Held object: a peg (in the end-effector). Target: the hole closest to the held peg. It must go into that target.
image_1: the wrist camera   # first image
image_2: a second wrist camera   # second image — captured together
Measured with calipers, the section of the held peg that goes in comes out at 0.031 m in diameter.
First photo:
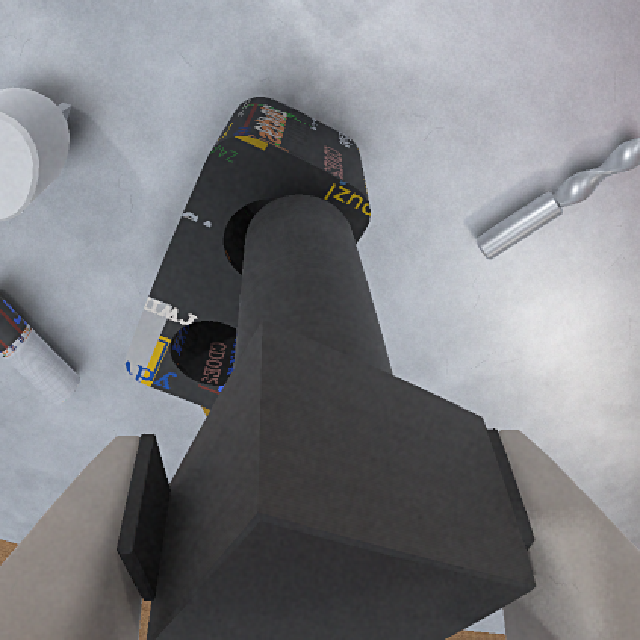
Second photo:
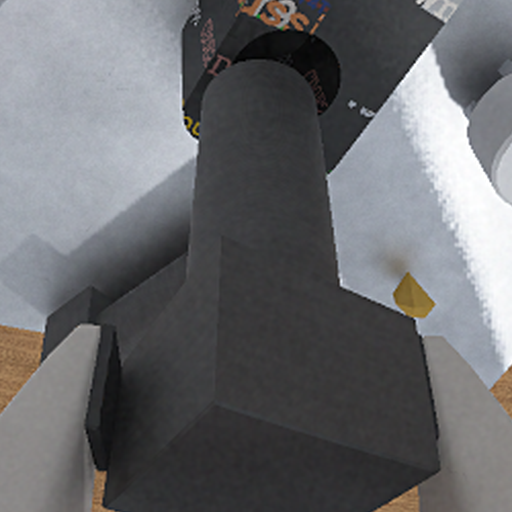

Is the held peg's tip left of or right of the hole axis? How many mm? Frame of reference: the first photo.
Right, 7.2 mm
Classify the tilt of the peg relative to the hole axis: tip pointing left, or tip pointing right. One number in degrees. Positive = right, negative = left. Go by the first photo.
-5
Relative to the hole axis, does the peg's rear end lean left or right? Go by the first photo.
Right
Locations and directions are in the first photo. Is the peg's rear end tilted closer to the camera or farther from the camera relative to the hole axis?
Closer
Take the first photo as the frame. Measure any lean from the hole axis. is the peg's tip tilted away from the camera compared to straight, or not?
yes
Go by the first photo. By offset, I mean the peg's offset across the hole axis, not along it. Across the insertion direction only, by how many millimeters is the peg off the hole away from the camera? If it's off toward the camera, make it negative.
-5.6 mm
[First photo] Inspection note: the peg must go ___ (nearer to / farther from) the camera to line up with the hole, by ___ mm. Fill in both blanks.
Farther from, 5.6 mm
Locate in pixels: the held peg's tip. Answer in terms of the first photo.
(299, 244)
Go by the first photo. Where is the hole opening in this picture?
(274, 244)
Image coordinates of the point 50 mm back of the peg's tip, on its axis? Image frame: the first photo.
(309, 347)
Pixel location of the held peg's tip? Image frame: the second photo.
(259, 109)
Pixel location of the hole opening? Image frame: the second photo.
(285, 80)
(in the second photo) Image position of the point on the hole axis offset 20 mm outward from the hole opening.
(295, 117)
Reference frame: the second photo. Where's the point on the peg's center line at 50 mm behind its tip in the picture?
(261, 235)
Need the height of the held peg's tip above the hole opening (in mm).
7.9 mm
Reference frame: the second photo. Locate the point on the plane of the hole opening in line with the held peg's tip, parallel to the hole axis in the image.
(256, 95)
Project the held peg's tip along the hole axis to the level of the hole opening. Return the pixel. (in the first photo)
(300, 231)
